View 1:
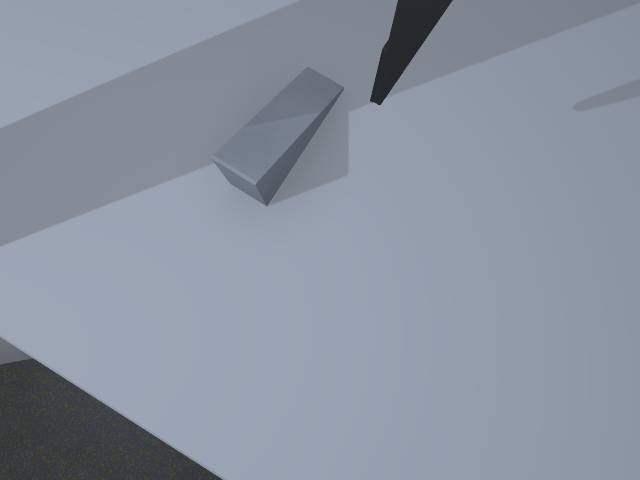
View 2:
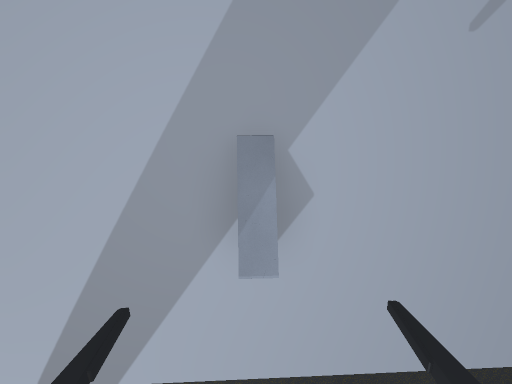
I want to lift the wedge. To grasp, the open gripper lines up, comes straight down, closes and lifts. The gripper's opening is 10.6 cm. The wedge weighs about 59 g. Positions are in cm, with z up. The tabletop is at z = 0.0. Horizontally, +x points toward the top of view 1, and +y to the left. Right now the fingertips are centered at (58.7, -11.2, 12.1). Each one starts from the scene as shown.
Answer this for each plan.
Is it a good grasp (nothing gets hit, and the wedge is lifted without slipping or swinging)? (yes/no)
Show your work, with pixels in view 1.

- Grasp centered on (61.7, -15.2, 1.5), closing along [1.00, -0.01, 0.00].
Open fingertips: (342, 174) and (342, 12)
Their height above the table: 1.5 cm
Way in: clear.
Between the pads: nothing. They close 0.9 cm short of it.
Answer: no

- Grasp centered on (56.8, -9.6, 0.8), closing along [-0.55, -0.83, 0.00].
Open fingertips: (181, 127) and (323, 218)
Their height above the table: 0.8 cm
Way in: clear.
The fingers overlap it by 3.6 cm from their tips.
Width at the pads: 2.7 cm
Once gripped, the pads press on it head-on.
Weight: about 59 g
Center of mass: (273, 143), 2.1 cm horizontally from the middle of where it's gripped
The pads can hold that.
Answer: yes

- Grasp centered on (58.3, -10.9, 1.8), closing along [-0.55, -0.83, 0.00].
Open fingertips: (198, 97) and (345, 191)
Their height above the table: 1.8 cm
Way in: clear.
The fingers overlap it by 1.6 cm from their tips.
Width at the pads: 2.7 cm
Once gripped, the pads press on it head-on.
Weight: about 59 g
Center of mass: (273, 143), 0.2 cm horizontally from the middle of where it's gripped
The pads can hold that.
Answer: yes

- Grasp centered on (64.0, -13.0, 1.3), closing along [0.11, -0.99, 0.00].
Open fingertips: (221, 66) and (389, 49)
Their height above the table: 1.3 cm
Way in: clear.
Between the pads: nothing. They close 0.9 cm short of it.
Answer: no

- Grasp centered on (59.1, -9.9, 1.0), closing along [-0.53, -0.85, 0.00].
Open fingertips: (185, 93) and (329, 178)
Their height above the table: 1.0 cm
Way in: clear.
The fingers overlap it by 2.4 cm from their tips.
Width at the pads: 2.7 cm
Once gripped, the pads press on it head-on.
Weight: about 59 g
Center of mass: (273, 143), 0.1 cm horizontally from the middle of where it's gripped
The pads can hold that.
Answer: yes
